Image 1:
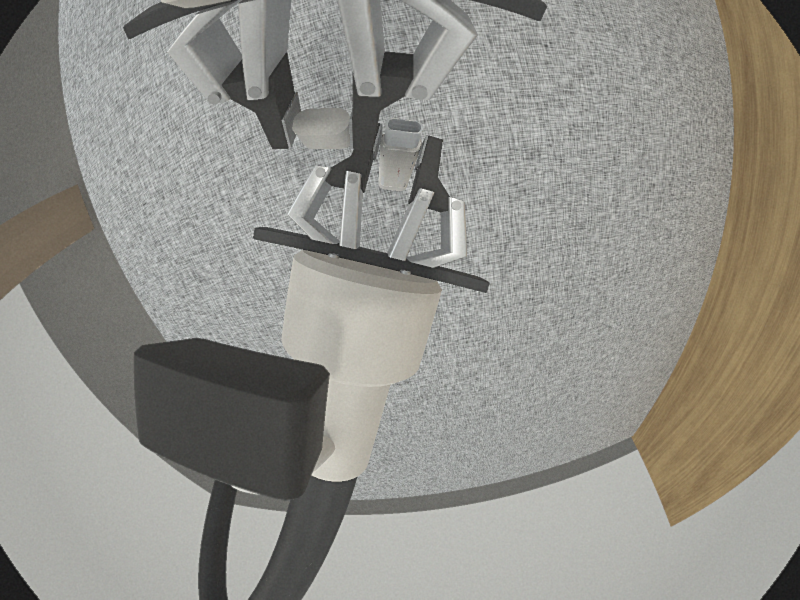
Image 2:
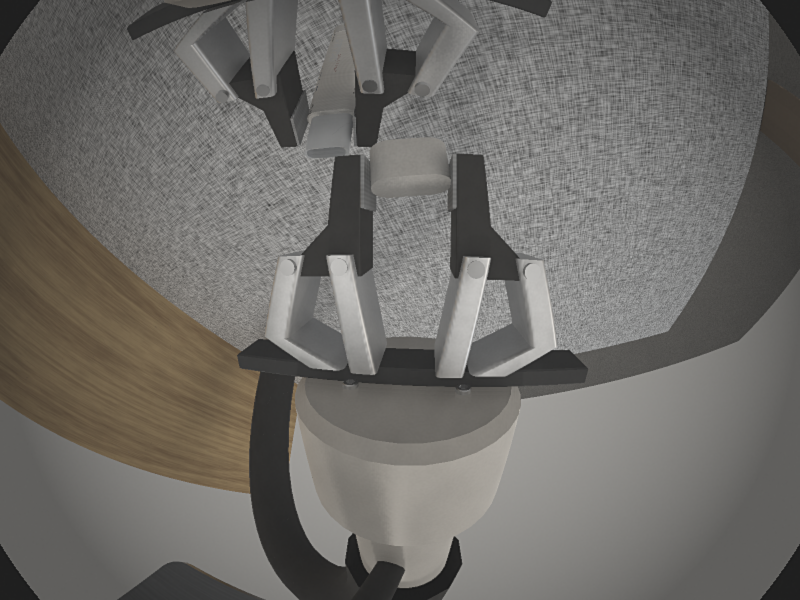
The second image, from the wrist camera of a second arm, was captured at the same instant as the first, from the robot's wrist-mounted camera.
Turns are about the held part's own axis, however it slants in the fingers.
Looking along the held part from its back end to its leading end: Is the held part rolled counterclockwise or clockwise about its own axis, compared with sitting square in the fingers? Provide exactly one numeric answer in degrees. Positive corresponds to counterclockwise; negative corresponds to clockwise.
-3

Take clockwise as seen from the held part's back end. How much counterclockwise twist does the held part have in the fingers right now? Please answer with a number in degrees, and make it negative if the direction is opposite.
-3

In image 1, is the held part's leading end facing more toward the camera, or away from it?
Away
